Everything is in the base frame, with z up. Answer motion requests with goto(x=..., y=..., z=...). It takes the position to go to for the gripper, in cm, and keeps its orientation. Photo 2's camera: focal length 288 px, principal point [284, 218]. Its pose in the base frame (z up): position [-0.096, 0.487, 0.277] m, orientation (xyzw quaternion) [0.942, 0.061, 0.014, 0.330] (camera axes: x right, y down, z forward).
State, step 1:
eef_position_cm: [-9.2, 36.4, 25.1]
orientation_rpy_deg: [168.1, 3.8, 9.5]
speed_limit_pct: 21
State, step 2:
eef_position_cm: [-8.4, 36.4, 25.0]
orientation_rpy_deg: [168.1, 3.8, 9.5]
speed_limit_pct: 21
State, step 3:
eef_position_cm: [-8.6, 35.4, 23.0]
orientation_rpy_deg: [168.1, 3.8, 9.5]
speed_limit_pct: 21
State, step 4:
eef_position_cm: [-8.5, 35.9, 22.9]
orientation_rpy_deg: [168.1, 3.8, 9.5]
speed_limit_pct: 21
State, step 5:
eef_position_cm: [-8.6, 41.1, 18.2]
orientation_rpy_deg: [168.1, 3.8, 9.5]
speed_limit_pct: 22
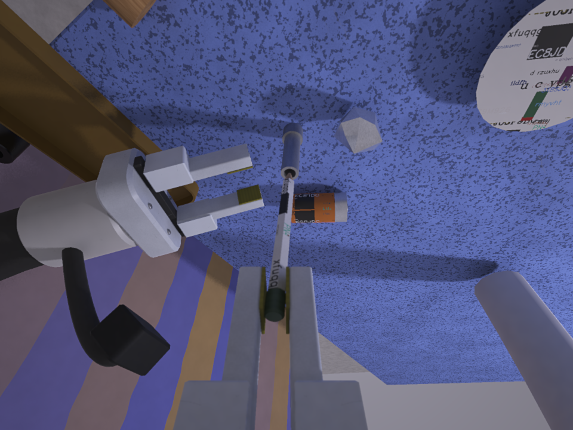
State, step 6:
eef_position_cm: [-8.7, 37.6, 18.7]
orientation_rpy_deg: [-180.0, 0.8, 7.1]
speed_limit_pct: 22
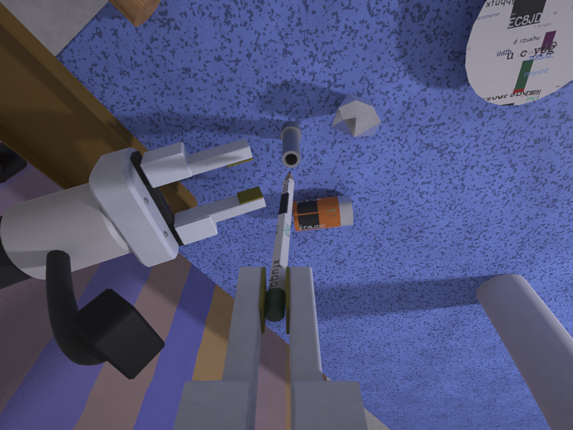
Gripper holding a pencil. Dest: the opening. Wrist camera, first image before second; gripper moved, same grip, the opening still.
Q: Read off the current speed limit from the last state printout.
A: 22%

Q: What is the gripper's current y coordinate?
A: 37.6

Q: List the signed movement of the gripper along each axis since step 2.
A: [-0.3, 1.2, -6.3]

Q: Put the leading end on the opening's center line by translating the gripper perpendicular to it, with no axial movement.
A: goto(x=-8.7, y=38.1, z=18.7)
